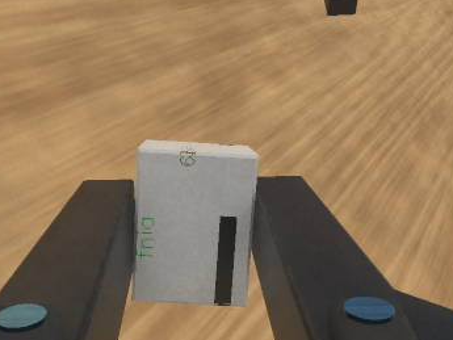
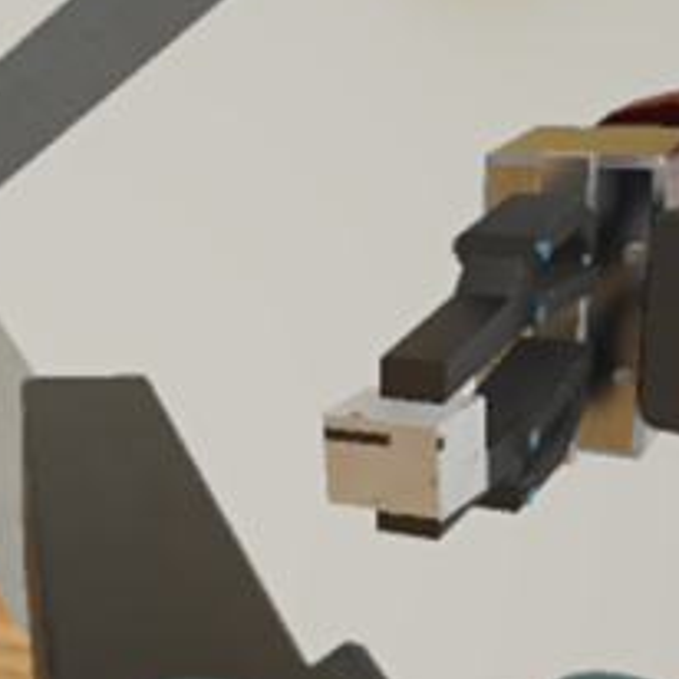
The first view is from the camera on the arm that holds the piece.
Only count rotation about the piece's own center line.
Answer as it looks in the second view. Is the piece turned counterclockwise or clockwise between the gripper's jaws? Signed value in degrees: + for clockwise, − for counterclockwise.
-5
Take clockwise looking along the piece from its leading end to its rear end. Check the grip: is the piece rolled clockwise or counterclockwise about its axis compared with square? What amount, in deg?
5° counterclockwise
